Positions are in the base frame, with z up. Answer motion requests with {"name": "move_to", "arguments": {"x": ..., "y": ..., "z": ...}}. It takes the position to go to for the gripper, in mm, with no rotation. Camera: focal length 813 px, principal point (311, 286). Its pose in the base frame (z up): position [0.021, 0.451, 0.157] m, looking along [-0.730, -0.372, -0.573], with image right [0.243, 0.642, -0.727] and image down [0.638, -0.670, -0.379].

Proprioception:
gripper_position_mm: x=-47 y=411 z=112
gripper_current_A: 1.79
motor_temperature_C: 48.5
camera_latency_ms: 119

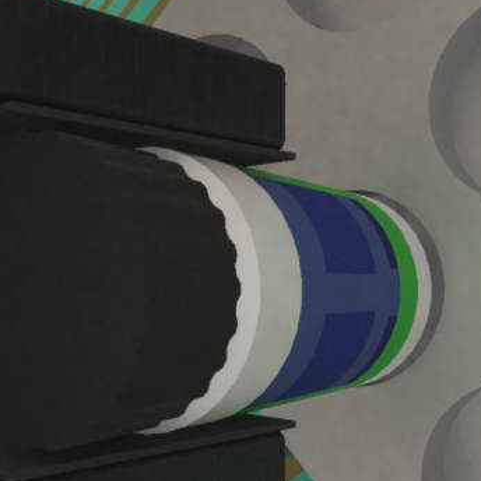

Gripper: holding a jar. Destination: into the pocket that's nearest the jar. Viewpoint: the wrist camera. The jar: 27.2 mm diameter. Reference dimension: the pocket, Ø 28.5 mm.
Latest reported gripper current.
1.79 A
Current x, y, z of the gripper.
x=-47 y=411 z=112
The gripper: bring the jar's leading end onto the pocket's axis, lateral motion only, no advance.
{"name": "move_to", "arguments": {"x": -47, "y": 411, "z": 112}}
